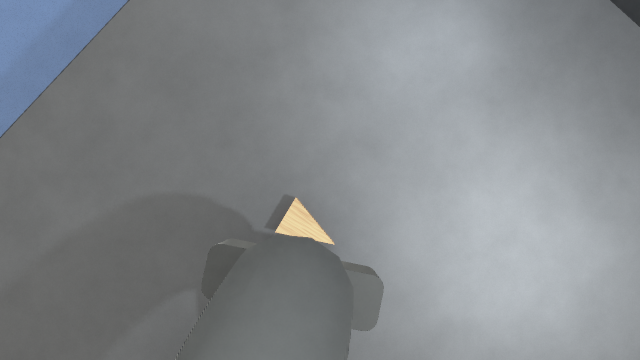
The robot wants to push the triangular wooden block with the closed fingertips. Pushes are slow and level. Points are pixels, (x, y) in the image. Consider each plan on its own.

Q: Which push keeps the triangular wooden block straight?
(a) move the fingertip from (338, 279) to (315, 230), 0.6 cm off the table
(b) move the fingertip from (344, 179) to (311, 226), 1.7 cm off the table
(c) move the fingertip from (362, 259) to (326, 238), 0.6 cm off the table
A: (c)

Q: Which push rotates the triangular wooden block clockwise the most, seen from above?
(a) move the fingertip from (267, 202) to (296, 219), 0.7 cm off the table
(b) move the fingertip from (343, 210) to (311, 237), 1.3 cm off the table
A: (b)

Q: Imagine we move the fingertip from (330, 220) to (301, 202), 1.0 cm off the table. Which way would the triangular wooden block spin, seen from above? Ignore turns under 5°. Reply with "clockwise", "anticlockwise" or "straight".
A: anticlockwise

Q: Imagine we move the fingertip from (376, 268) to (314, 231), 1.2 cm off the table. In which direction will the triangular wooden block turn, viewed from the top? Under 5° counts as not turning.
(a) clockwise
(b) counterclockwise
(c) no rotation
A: c

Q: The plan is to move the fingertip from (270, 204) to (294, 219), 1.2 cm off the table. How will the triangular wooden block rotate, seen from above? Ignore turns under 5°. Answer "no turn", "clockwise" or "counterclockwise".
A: no turn
